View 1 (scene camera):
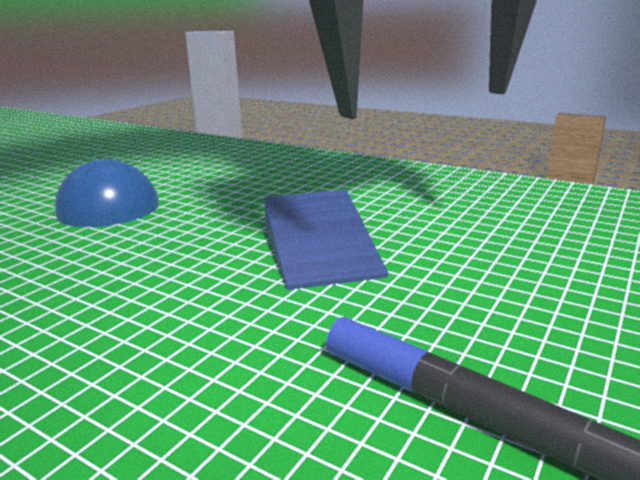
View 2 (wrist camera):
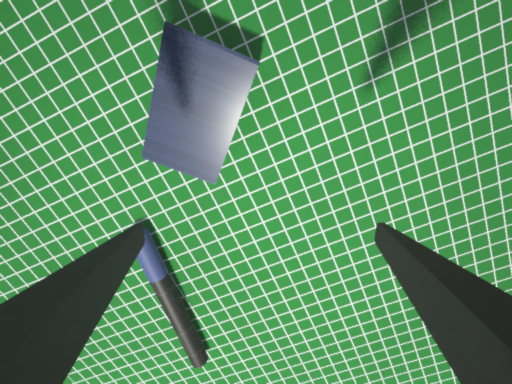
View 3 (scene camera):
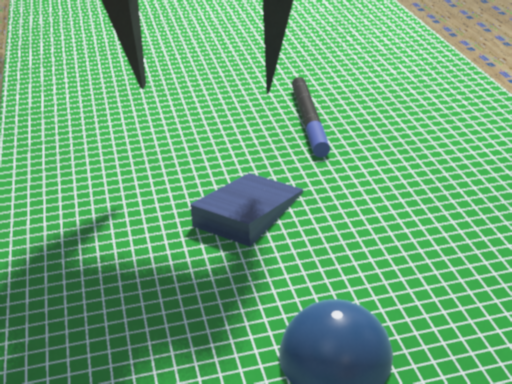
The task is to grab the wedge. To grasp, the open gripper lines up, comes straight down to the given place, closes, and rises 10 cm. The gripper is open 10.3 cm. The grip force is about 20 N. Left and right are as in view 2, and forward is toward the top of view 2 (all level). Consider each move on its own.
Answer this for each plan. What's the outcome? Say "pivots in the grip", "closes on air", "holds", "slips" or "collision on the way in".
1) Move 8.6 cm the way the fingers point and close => collision on the way in
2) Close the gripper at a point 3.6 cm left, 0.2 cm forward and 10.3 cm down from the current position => collision on the way in
